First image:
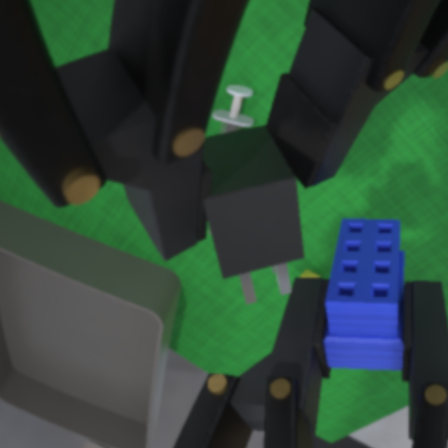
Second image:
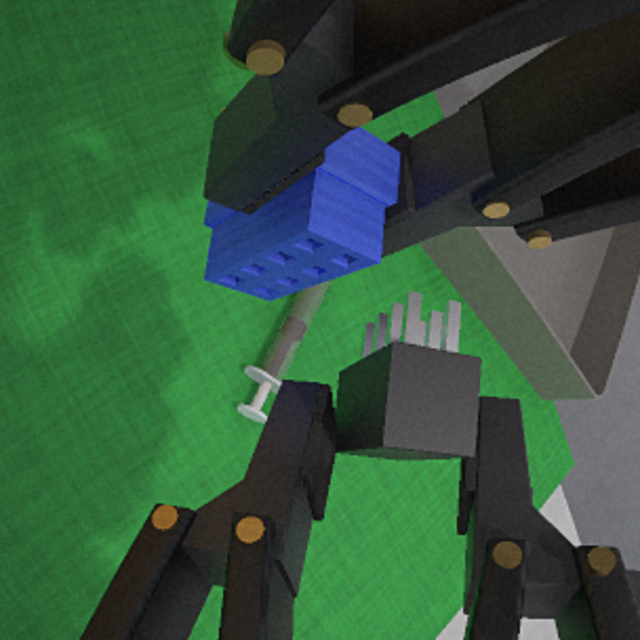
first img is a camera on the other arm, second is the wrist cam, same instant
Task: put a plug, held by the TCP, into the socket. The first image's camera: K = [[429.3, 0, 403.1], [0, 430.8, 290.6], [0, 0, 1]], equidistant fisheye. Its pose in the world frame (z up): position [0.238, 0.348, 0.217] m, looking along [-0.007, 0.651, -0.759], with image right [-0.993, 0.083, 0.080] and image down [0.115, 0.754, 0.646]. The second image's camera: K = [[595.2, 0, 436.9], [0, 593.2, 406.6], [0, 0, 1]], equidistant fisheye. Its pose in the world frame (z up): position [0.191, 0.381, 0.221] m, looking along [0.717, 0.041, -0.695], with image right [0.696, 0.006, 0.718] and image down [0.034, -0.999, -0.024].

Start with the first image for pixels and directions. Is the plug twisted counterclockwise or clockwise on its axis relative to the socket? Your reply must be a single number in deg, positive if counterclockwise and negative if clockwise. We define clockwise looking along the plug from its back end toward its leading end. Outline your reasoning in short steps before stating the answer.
Across its leading end, its midline runs from (237, 269) to (278, 259)
Matched to the socket, that would run from (238, 263) to (278, 264)
So it's rolled about 26° counterclockwise
So: 26
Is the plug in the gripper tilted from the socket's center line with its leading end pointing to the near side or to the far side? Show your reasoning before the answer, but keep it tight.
If it were straight, the plug would be seen about 51° from end-on
It's seen about 54° from end-on
Its back end leans 54 - 51 = 3° to the far side, so its leading end points to the near side
So: near side
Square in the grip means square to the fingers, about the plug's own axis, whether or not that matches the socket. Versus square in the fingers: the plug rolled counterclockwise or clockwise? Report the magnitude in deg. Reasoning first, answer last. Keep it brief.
Across its leading end, its midline runs from (237, 269) to (278, 259)
Square in the fingers, that would run from (240, 274) to (274, 254)
So it's rolled about 25° clockwise
So: clockwise, 25 degrees
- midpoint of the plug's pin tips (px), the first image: (258, 264)
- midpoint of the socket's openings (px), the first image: (366, 256)
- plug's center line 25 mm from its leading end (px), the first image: (241, 170)
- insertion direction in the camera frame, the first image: [-0.03, 0.72, 0.70]
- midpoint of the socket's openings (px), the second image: (286, 271)
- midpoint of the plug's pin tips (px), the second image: (408, 314)
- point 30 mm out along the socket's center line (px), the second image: (270, 435)
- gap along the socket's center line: 2.6 mm
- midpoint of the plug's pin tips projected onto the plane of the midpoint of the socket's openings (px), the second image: (409, 301)
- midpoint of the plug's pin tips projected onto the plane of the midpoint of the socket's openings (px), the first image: (260, 272)
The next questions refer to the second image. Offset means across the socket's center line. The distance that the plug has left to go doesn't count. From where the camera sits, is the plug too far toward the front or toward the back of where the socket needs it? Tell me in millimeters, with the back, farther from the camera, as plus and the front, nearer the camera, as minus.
+12.1 mm
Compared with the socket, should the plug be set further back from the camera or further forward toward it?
Further forward
